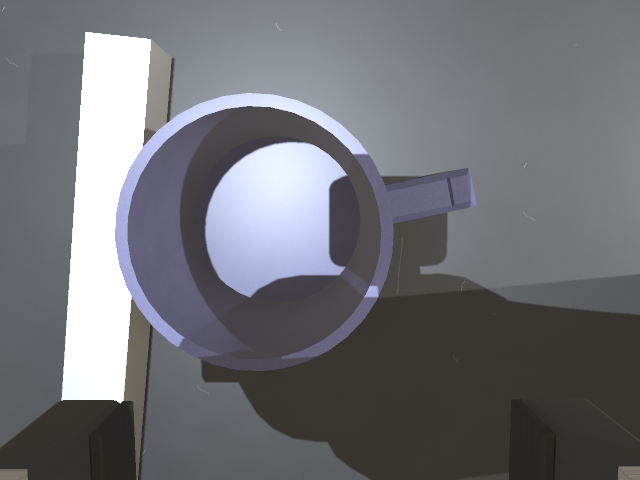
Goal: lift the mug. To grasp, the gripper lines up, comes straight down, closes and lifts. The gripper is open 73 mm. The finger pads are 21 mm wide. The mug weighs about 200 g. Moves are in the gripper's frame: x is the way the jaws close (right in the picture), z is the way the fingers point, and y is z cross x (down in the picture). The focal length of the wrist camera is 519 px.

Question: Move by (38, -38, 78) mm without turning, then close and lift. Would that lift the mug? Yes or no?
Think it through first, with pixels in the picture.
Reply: Open fingertips: (325, 228) and (540, 227)
Their height above the table: 52 mm
Way in: clear.
The fingers overlap it by 30 mm from their tips.
Width at the pads: 32 mm
Once gripped, the pads press on it about 10° from head-on.
Weight: about 200 g
Center of mass: (286, 221), 37 mm horizontally from the middle of where it's gripped
The pads can hold that.
Answer: Yes

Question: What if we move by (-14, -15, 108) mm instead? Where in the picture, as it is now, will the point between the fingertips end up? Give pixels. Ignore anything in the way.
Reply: (287, 280)

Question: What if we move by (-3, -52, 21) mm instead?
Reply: (308, 184)

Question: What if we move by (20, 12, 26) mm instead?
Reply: (401, 444)

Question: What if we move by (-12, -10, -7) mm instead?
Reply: (253, 416)
